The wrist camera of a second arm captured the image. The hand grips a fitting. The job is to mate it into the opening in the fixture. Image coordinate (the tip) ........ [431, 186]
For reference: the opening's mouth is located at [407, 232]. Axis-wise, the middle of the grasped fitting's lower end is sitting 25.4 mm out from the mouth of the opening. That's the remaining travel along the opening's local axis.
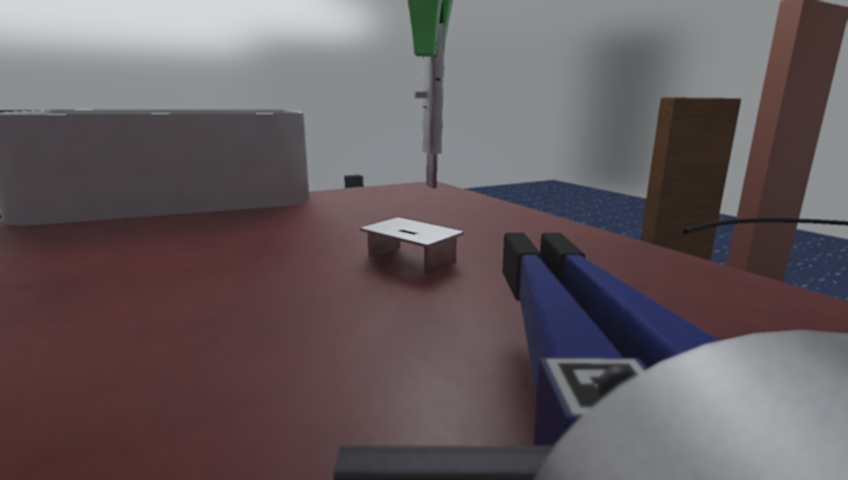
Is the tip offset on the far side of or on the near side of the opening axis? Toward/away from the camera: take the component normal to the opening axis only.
near side
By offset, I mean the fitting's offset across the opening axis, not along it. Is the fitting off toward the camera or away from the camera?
toward the camera
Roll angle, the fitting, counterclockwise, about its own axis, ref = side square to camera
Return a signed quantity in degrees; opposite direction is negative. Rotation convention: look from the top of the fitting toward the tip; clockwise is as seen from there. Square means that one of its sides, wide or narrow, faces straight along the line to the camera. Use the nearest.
19.4
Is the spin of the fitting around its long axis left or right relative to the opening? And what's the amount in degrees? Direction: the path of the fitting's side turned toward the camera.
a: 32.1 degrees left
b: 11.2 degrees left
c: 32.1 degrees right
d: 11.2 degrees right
a
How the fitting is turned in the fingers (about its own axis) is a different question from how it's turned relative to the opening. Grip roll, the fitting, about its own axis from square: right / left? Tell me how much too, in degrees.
30.5 degrees right
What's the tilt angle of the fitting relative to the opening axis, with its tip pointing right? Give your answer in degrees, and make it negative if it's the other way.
-0.5
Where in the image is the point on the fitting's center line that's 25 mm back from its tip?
[432, 135]
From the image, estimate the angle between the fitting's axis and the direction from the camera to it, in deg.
79.5
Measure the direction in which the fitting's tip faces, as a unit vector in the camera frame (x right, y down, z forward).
[-0.01, 0.96, 0.29]
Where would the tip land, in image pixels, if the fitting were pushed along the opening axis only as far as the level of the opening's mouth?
[430, 235]
